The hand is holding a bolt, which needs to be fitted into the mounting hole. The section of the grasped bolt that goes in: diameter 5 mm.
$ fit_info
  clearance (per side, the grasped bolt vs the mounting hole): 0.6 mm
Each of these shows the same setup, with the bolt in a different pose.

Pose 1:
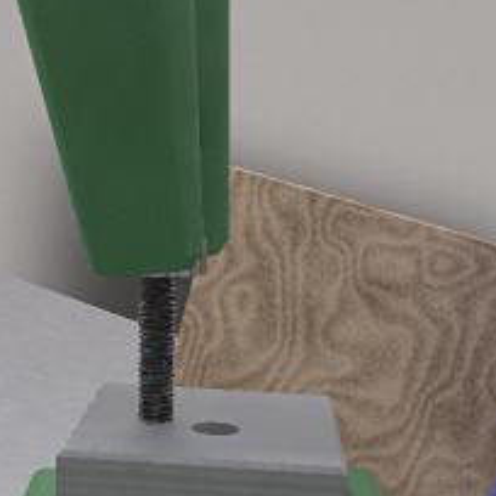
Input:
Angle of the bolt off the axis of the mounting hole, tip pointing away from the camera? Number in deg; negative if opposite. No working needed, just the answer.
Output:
-1.6
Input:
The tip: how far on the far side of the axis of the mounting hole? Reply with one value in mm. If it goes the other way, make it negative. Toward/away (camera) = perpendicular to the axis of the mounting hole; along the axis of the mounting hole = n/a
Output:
2
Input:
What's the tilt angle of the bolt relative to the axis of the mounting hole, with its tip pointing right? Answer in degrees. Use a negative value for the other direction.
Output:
1.4
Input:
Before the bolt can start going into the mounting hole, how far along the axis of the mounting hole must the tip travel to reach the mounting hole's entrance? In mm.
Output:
0 mm

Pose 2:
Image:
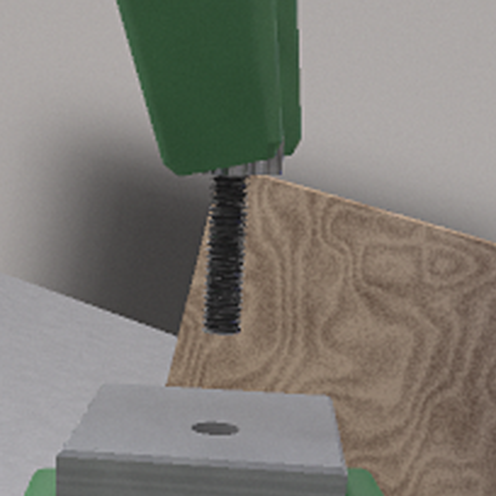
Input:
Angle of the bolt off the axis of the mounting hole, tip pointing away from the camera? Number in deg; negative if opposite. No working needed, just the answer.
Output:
0.0
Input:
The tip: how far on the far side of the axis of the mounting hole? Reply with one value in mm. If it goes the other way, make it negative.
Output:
0
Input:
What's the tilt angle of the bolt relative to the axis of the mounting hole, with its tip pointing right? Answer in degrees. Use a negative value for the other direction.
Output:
0.0
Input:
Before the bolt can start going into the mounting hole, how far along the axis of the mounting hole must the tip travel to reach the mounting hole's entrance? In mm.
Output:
12 mm

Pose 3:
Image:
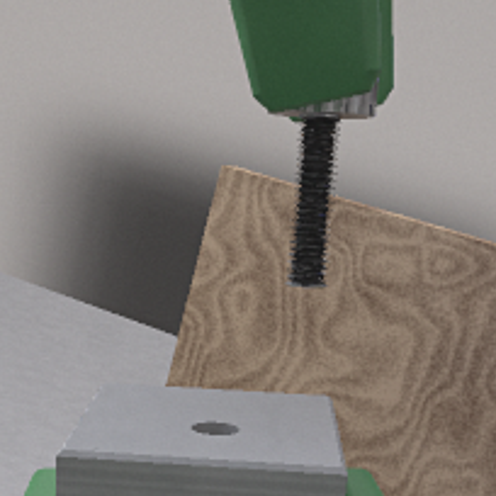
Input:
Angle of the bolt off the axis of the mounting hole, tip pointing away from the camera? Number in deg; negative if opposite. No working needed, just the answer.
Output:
-3.4
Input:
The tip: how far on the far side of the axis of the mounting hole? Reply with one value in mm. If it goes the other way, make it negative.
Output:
-4
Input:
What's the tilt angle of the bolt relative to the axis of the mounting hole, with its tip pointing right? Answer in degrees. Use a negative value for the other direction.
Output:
-0.2
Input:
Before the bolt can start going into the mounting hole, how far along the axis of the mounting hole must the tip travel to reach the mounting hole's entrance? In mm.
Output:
19 mm

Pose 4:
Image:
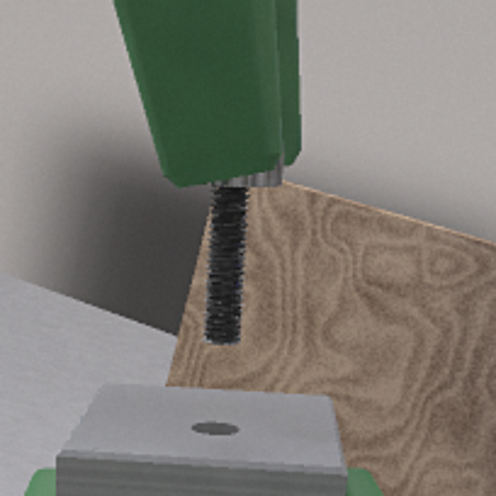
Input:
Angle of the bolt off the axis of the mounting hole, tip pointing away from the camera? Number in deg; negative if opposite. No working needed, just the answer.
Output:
0.4
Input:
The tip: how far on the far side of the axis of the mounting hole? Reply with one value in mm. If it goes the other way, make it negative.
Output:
0
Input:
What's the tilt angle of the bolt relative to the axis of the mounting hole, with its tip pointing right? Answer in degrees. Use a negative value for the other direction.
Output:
0.1
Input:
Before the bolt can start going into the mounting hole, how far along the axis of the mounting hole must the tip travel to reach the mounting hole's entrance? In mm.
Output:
11 mm

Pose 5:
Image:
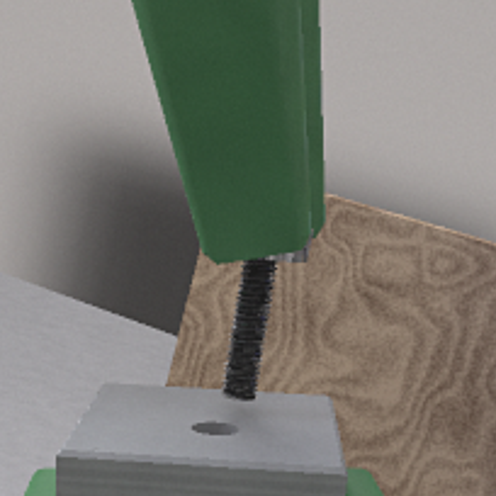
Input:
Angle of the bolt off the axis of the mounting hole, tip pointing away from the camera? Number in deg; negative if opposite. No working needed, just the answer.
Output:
-2.1
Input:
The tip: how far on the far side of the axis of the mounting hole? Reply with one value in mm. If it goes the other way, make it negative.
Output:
10
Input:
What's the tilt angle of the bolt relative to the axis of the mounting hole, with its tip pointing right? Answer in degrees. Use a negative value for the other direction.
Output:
-5.5
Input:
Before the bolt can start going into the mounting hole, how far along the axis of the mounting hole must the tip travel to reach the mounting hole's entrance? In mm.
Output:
2 mm

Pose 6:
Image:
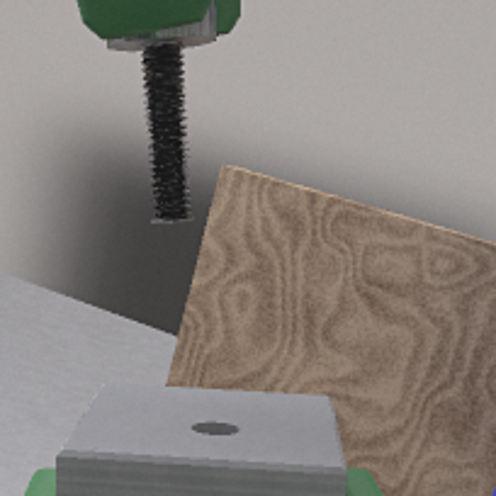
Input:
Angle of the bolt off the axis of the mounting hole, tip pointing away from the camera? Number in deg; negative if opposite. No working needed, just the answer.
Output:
-3.2
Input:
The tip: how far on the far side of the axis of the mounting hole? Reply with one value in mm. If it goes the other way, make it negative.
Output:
-6
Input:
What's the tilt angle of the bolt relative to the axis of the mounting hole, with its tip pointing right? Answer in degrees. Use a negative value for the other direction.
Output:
6.2
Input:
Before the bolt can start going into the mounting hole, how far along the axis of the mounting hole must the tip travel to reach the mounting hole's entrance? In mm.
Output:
26 mm

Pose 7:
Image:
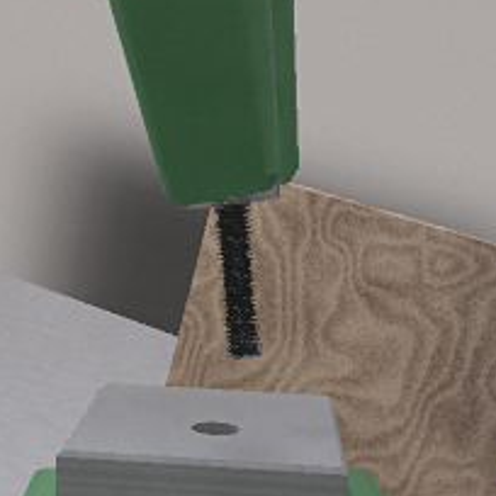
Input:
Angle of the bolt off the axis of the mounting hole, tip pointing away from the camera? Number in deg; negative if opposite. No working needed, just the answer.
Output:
-7.7
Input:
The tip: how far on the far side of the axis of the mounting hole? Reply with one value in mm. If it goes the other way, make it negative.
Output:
1
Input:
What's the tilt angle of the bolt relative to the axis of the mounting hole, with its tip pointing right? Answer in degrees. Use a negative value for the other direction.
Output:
8.6
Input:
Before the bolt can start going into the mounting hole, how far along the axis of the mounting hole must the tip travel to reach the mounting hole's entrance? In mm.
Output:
9 mm

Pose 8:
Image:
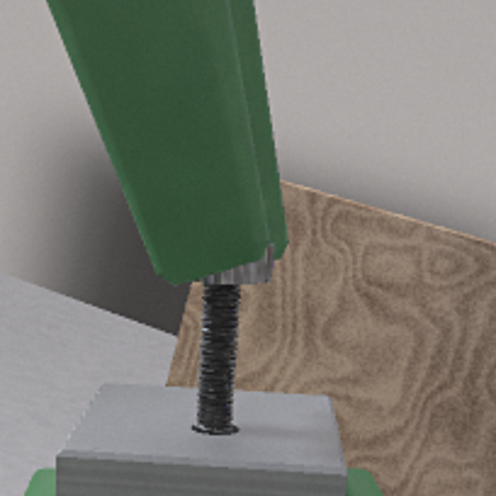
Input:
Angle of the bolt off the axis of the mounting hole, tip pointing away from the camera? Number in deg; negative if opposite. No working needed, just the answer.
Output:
-0.1
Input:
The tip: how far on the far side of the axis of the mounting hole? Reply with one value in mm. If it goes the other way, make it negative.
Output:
0
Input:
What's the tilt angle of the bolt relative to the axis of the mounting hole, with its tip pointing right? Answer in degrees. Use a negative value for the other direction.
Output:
-0.1
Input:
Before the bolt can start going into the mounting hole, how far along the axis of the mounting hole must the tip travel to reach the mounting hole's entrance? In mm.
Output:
0 mm
